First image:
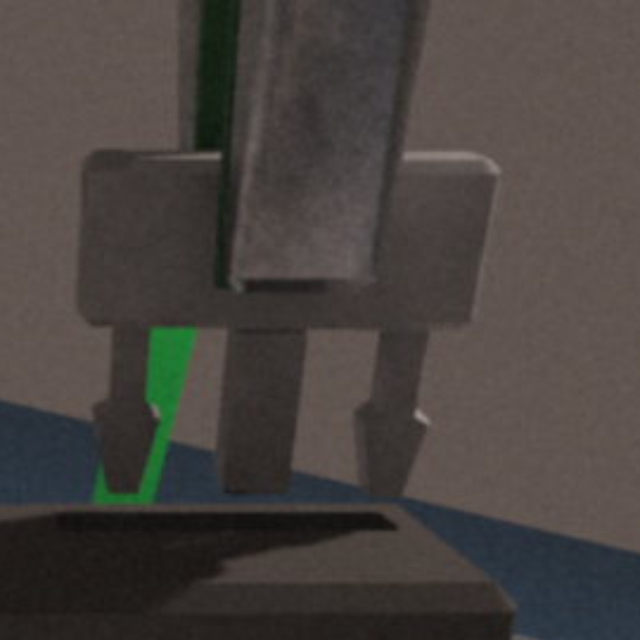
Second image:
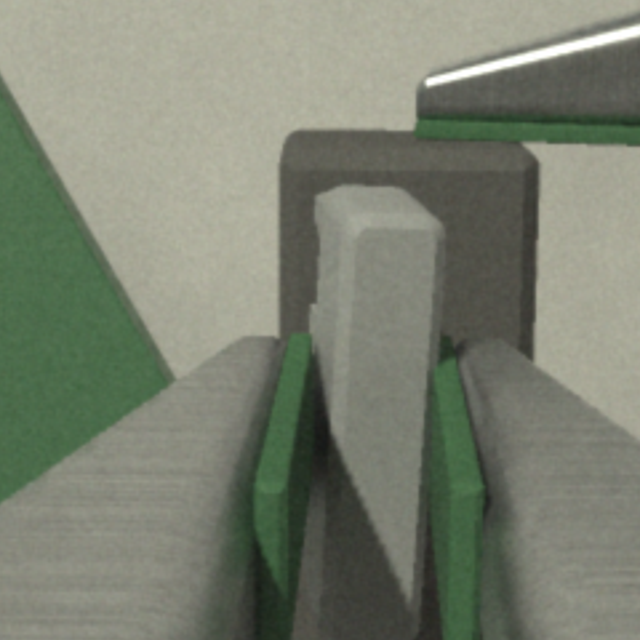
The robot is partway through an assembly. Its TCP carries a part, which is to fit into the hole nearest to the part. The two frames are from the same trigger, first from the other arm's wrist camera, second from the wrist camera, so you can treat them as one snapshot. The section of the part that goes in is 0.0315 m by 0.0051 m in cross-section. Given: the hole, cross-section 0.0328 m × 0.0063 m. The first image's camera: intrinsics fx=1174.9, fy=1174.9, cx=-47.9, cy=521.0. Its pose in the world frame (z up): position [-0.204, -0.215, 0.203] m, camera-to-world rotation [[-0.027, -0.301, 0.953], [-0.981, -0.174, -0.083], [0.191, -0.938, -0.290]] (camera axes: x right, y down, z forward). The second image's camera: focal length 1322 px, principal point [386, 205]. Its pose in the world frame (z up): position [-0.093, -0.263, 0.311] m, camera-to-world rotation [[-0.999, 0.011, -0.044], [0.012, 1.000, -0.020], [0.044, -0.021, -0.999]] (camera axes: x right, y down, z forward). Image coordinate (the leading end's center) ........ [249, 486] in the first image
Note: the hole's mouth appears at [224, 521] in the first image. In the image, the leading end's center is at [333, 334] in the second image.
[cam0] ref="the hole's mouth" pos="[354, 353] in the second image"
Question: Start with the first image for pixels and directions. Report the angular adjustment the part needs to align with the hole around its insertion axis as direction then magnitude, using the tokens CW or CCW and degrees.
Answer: CCW 3
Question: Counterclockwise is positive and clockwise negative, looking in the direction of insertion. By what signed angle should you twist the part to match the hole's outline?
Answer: +3°
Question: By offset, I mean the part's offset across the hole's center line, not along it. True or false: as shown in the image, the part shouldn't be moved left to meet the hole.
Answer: False
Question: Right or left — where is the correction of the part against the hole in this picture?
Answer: Left
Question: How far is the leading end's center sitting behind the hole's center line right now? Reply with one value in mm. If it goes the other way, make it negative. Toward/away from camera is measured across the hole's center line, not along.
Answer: 3
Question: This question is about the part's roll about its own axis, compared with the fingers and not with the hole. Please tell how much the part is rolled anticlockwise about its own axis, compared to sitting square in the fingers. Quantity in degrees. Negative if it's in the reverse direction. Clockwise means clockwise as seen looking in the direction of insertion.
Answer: -3
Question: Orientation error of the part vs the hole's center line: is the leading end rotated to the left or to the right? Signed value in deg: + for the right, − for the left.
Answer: -2
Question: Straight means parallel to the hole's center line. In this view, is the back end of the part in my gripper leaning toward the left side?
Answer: No
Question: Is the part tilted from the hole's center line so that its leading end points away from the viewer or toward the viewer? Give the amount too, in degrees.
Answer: Away, 6 degrees
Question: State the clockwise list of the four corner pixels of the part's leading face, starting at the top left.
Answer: [103, 474], [387, 478], [403, 498], [107, 493]
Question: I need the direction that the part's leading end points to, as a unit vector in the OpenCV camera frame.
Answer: [0.00, 0.91, 0.41]
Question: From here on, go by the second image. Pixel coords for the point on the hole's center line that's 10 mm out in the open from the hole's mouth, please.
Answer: [357, 382]
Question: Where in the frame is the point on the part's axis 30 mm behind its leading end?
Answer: [380, 436]
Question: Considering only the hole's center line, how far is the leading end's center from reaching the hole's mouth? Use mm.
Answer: 3 mm
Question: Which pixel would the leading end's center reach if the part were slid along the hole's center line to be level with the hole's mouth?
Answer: [333, 326]
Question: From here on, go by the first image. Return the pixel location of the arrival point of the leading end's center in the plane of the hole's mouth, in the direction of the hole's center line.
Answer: [247, 514]
